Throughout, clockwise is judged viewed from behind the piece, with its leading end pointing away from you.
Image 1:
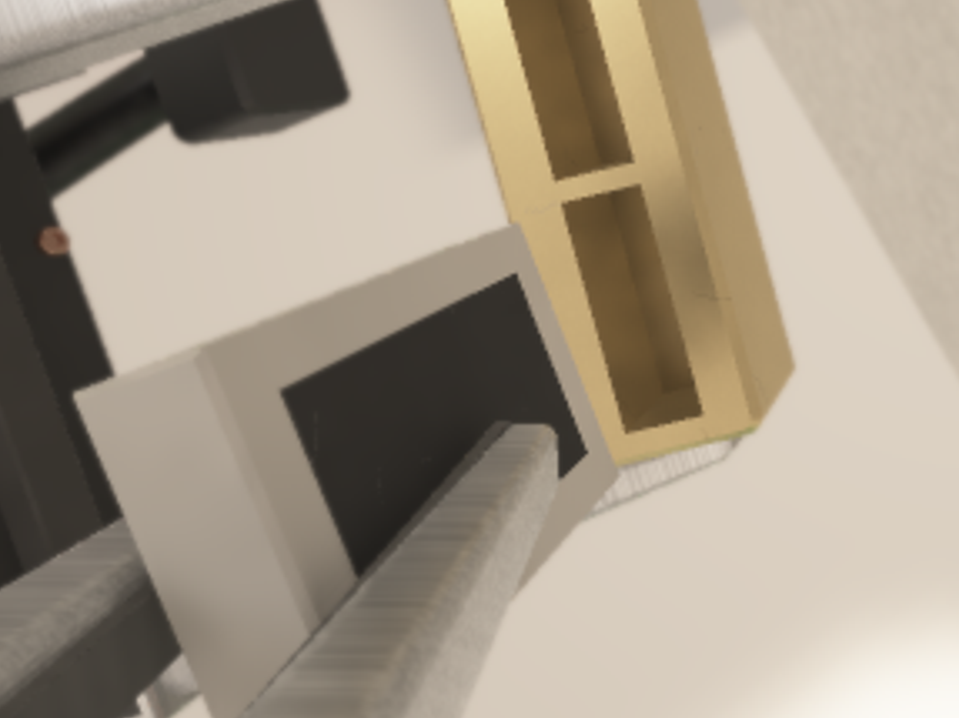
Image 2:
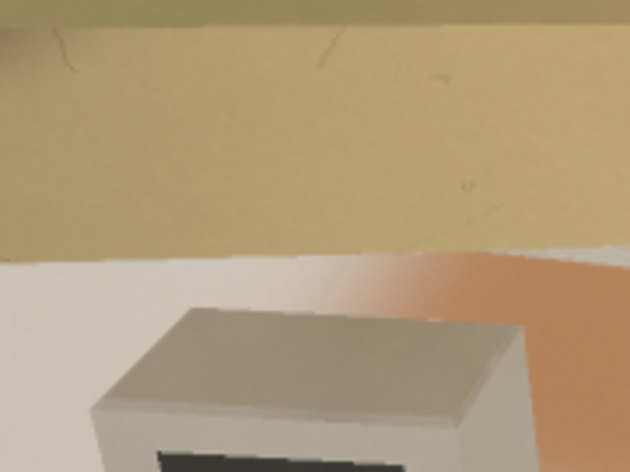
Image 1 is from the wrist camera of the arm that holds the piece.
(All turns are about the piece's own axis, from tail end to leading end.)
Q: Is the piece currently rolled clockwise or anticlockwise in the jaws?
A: Anticlockwise
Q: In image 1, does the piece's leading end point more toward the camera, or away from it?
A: Away
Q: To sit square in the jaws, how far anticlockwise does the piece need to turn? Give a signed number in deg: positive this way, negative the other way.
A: -21
